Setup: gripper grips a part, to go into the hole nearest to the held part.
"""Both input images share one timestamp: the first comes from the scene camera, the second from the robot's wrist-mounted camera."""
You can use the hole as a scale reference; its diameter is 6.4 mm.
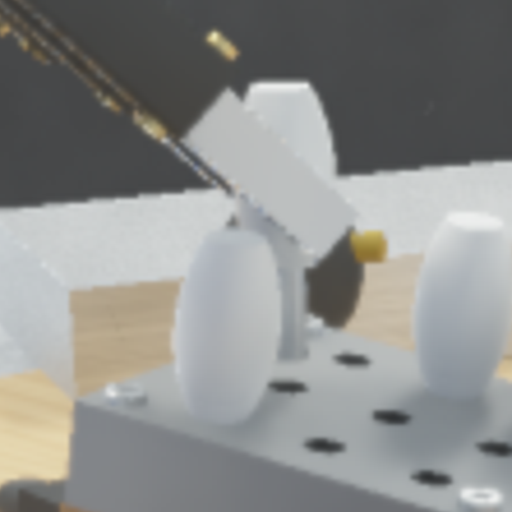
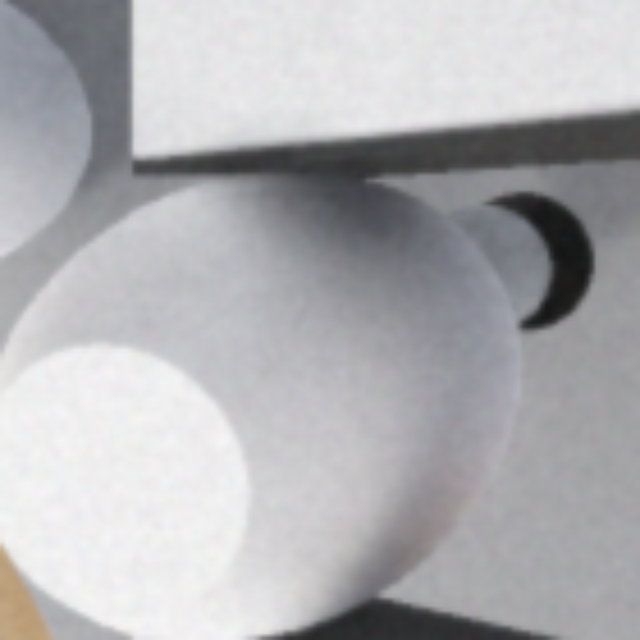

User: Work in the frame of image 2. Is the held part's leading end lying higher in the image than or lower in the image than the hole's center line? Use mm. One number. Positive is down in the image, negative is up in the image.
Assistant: 0.2
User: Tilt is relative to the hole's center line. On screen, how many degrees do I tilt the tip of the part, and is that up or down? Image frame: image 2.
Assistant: 9°, down
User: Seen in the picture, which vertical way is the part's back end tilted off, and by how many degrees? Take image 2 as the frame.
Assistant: Down, 9°
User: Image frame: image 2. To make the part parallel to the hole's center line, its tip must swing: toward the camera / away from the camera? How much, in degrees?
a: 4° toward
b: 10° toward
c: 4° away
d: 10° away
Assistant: a
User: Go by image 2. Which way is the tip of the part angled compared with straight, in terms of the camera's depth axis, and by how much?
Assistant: Away from the camera, 4°
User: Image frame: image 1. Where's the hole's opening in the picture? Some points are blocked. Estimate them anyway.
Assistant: (287, 386)
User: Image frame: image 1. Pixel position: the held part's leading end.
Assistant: (290, 359)
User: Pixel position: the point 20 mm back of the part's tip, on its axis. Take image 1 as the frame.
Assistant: (285, 232)
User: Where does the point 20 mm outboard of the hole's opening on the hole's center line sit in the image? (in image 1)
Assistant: (300, 264)
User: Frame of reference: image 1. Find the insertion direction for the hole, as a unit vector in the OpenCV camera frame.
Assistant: [-0.14, 0.96, 0.25]
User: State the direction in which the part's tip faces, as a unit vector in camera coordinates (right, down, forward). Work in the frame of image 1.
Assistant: [0.01, 0.99, 0.16]
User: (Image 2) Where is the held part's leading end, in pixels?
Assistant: (485, 266)
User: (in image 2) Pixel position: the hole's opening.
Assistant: (521, 262)
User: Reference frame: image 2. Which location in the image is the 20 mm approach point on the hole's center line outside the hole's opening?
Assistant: (348, 261)
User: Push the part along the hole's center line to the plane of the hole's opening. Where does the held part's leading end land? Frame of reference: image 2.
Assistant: (520, 266)
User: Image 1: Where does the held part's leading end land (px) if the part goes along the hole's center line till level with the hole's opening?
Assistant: (287, 385)
